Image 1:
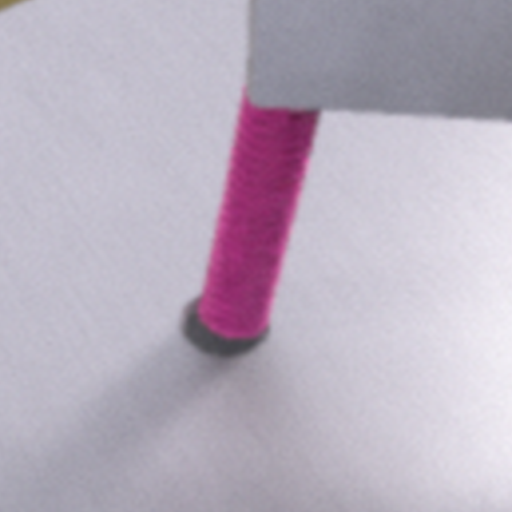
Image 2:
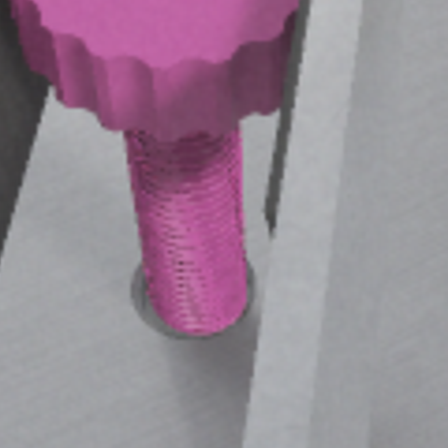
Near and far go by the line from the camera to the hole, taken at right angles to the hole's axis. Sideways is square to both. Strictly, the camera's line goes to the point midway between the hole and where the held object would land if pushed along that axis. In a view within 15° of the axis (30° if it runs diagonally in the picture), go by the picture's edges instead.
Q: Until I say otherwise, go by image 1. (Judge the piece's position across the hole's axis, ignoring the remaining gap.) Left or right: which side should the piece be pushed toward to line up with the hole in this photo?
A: left
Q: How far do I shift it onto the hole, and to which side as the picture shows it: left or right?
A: 1.1 mm to the left
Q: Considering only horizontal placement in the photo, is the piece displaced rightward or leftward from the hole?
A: It's displaced rightward.
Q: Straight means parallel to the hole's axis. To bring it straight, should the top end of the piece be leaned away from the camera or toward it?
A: Lean it 7 degrees toward the camera.
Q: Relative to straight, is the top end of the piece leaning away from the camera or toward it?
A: It leans 7 degrees away from the camera.
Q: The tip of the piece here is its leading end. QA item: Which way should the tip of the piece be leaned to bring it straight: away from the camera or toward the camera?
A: The tip should be leaned 7° away from the camera.
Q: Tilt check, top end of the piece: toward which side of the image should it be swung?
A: Left
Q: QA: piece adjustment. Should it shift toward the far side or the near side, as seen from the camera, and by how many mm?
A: Near side, 0.7 mm
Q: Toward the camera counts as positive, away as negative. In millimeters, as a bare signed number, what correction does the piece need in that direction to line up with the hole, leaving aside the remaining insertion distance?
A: 0.7
